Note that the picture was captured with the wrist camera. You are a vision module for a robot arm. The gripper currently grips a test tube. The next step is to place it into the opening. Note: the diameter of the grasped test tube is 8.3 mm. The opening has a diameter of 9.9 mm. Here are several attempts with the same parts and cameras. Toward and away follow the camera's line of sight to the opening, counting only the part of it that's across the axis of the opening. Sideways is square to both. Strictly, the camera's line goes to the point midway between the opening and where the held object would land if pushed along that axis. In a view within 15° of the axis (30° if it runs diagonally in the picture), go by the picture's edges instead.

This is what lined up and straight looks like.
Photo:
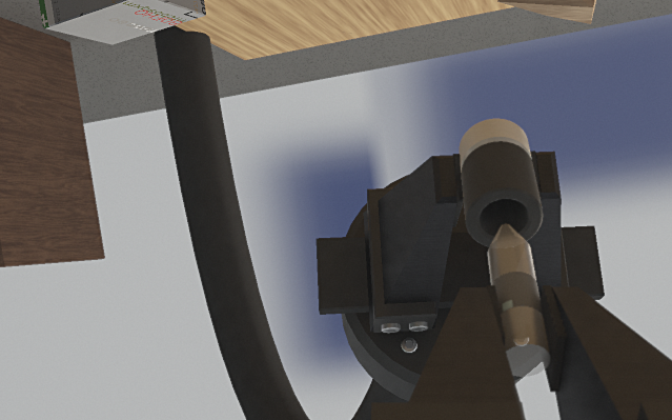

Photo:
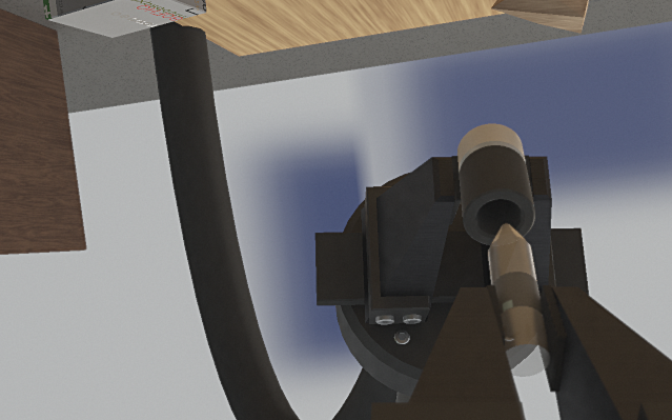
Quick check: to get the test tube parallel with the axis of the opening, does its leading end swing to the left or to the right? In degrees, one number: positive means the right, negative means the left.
0

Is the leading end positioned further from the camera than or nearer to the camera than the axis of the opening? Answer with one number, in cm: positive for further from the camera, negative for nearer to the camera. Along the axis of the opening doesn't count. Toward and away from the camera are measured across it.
-0.6
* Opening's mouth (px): [499, 219]

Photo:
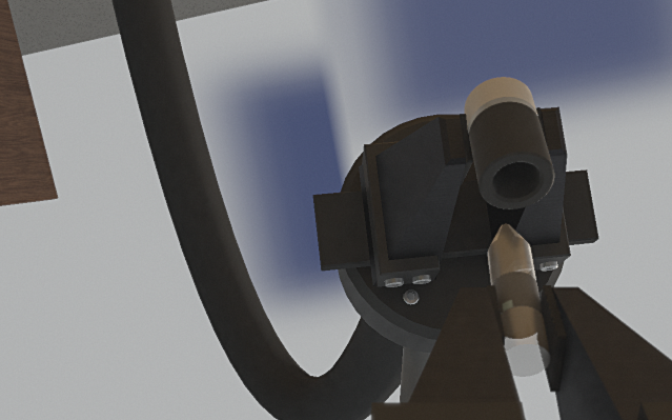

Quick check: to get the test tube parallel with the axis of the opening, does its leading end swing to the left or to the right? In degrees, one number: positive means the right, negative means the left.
-2

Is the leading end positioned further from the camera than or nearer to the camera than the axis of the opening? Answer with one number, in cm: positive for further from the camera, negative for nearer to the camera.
+0.2
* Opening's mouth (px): [516, 182]

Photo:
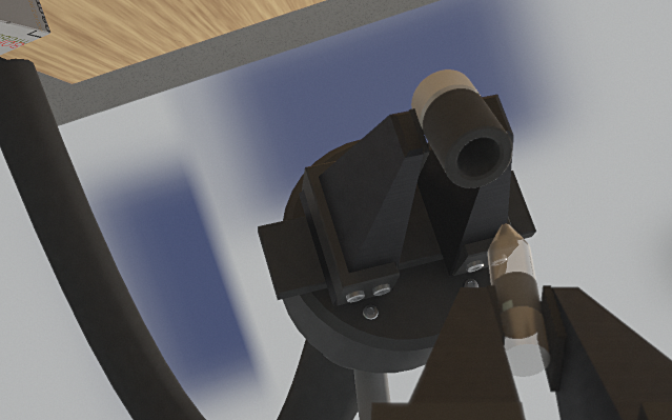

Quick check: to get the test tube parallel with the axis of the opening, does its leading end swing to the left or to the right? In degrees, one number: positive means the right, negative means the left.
-14

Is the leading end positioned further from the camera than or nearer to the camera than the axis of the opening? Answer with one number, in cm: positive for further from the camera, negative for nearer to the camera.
+0.1
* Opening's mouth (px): [479, 159]

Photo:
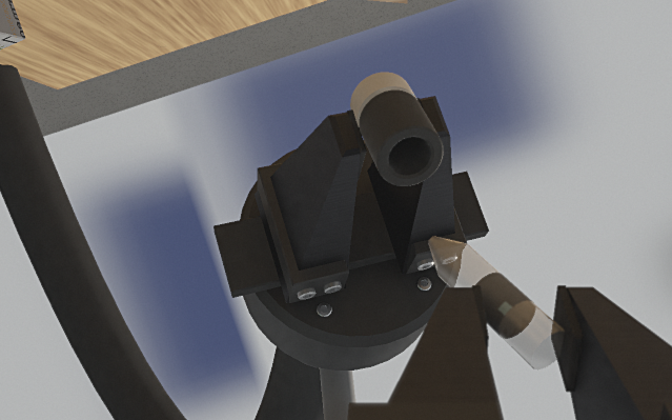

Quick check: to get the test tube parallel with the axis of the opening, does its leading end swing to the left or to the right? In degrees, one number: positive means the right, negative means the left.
+16
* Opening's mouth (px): [410, 157]

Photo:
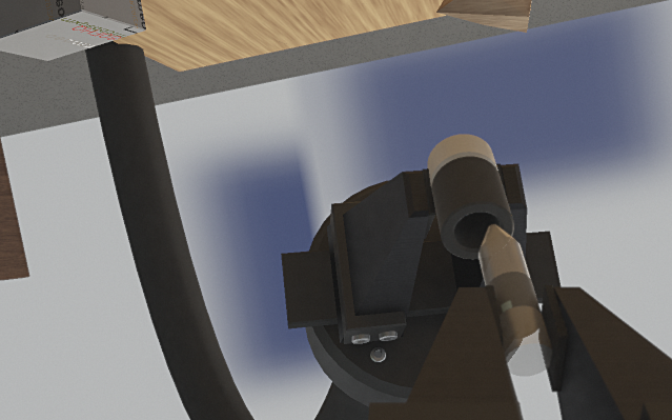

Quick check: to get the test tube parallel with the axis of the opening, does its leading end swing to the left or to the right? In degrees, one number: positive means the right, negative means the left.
0

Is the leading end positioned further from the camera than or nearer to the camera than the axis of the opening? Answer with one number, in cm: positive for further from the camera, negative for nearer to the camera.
-0.5
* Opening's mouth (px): [477, 232]

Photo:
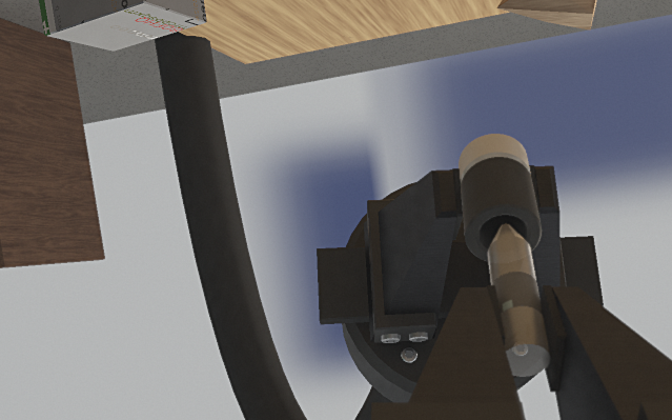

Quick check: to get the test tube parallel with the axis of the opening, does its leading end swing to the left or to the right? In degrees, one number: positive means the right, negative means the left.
0

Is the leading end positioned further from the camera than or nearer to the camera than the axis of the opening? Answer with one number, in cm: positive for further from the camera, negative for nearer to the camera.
-0.3
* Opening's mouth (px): [503, 235]
